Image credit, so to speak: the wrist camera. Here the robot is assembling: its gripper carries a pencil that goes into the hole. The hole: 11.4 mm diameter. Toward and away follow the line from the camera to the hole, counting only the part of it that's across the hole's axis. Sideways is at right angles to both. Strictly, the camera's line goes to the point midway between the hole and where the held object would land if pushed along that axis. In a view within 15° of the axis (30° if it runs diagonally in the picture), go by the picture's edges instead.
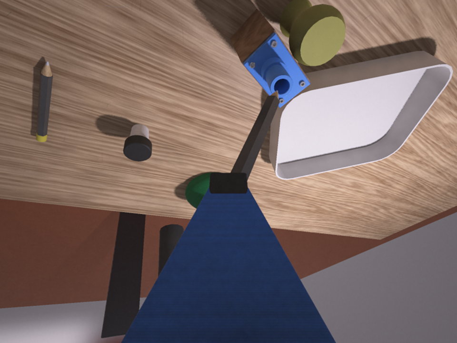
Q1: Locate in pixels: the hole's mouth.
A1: (281, 86)

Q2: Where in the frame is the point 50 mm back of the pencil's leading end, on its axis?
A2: (257, 135)

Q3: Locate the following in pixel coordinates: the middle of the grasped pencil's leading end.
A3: (277, 91)

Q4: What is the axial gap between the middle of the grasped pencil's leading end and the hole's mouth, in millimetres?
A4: 10 mm

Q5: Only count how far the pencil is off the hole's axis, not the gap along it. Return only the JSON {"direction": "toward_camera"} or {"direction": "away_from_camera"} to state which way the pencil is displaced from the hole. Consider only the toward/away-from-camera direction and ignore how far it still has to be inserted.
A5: {"direction": "toward_camera"}

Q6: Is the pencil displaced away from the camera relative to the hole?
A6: No

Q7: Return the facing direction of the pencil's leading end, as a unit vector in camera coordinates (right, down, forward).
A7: [0.36, -0.73, 0.59]

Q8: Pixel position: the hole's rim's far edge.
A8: (284, 93)

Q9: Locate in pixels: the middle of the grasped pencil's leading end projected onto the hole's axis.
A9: (284, 91)

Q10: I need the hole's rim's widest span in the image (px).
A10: 17 px

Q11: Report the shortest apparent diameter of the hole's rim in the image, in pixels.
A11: 14 px

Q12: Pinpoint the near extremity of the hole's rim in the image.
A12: (278, 80)

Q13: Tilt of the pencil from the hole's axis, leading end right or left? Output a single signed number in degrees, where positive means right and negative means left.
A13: 23

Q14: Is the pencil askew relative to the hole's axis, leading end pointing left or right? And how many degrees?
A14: right, 23°
